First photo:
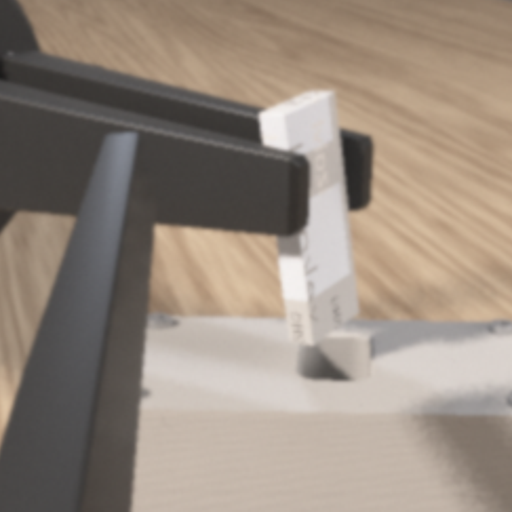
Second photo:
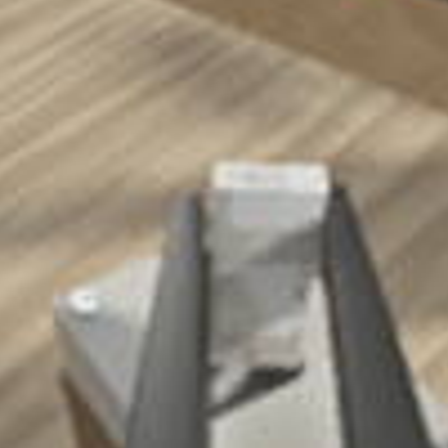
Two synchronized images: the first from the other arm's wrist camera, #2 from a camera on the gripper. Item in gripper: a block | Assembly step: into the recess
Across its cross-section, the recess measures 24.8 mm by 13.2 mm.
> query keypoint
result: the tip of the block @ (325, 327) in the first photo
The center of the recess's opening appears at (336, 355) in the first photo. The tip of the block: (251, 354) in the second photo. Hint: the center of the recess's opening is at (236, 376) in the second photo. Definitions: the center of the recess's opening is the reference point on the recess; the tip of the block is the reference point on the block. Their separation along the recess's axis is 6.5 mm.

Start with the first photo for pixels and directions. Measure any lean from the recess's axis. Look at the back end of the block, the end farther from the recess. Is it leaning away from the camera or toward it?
Toward it

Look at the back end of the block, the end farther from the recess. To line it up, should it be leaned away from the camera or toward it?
Away

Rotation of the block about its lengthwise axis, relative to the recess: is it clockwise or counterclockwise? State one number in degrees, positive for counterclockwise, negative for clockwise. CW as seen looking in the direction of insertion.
-30

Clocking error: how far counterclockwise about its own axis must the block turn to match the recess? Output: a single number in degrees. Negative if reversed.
+30

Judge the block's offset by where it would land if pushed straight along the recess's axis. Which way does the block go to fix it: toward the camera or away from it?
Away from the camera, 2.2 mm.

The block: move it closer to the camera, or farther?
Farther
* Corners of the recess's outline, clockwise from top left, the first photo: (305, 332), (370, 334), (370, 380), (298, 378)
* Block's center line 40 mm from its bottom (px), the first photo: (300, 119)
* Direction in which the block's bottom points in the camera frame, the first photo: [0.11, 0.92, 0.37]
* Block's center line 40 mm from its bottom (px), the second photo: (268, 191)
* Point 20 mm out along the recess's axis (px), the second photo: (231, 299)
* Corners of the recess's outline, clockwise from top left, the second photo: (162, 381), (273, 329), (311, 371), (196, 427)
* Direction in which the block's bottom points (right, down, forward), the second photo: [-0.06, 0.62, 0.78]
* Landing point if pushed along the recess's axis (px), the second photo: (252, 378)
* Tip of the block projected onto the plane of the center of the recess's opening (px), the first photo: (325, 359)

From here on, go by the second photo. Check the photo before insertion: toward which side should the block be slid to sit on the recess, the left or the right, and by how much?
The left, 3.0 mm

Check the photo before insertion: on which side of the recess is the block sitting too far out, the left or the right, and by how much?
The right, 3.0 mm

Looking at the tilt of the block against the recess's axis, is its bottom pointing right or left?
Left

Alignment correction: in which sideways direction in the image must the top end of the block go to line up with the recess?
Left
